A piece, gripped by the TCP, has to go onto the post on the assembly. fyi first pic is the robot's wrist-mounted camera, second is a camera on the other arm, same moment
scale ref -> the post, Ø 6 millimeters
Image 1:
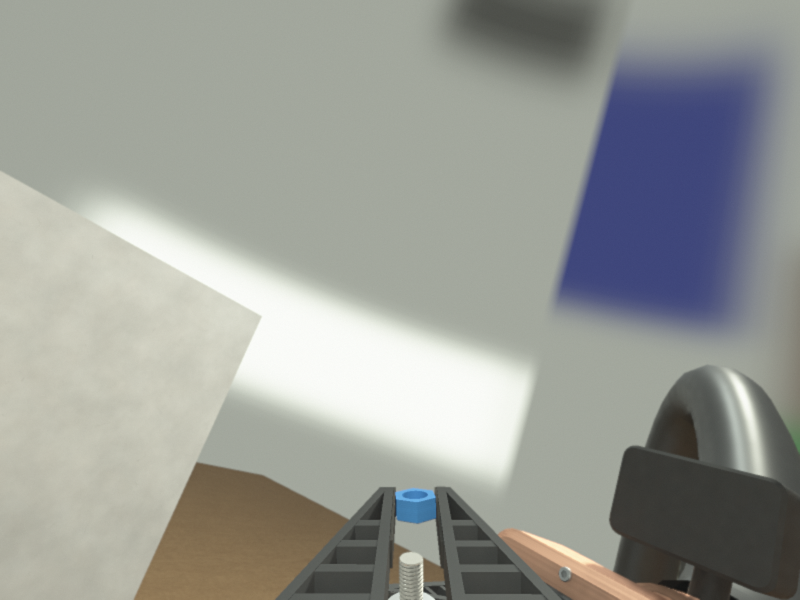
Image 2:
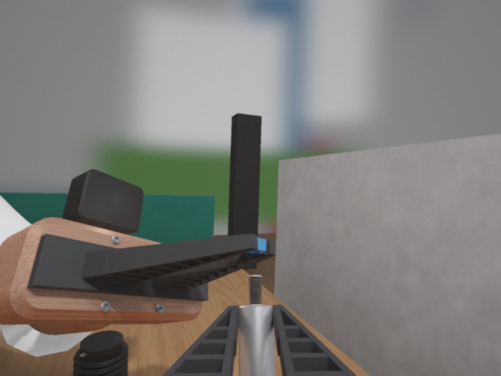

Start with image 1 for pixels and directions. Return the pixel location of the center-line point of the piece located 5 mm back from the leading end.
(415, 495)
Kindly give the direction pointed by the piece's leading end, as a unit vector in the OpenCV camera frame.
[0.03, 0.99, -0.10]
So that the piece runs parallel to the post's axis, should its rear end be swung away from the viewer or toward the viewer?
toward
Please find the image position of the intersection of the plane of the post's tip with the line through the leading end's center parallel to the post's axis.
(415, 556)
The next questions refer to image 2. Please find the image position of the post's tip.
(255, 276)
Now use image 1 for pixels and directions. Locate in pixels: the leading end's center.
(415, 516)
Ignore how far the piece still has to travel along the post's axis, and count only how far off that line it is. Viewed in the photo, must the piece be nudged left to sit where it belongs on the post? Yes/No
Yes
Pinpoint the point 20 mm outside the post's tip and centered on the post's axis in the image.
(410, 476)
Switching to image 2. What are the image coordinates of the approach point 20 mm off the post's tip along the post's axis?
(254, 230)
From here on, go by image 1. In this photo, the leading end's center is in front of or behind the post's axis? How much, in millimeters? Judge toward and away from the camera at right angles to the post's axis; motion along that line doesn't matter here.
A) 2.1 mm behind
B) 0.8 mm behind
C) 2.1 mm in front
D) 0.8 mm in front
B
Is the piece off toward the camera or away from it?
away
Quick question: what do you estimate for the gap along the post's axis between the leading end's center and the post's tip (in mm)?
10.0 mm
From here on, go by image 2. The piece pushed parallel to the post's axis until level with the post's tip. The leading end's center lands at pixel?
(254, 275)
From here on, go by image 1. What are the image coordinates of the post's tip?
(410, 558)
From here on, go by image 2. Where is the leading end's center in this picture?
(254, 251)
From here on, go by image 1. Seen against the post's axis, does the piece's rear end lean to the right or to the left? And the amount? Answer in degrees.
left, 1°
